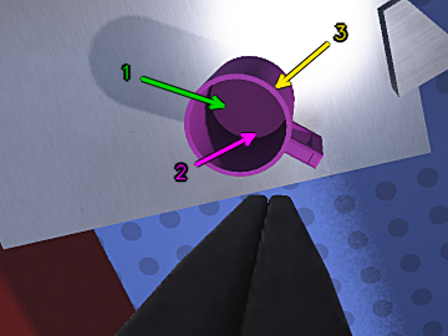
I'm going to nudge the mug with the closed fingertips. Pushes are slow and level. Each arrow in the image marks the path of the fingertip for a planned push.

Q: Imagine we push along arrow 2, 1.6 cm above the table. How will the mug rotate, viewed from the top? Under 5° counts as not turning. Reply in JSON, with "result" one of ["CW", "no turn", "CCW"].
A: {"result": "CCW"}
